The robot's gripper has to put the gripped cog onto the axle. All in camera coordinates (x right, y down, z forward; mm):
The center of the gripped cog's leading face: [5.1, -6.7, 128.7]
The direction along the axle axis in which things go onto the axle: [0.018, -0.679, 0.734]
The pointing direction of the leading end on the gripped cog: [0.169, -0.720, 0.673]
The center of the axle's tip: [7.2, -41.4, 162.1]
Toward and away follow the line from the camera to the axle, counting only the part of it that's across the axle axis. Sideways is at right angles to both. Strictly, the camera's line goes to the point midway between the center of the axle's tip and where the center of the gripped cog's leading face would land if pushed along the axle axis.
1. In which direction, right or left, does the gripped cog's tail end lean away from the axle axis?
left
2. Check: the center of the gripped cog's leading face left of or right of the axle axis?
left
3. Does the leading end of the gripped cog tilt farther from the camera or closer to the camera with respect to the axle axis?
closer
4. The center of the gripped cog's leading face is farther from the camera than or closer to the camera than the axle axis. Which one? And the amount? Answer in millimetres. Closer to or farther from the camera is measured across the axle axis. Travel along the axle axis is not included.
farther, 2.7 mm
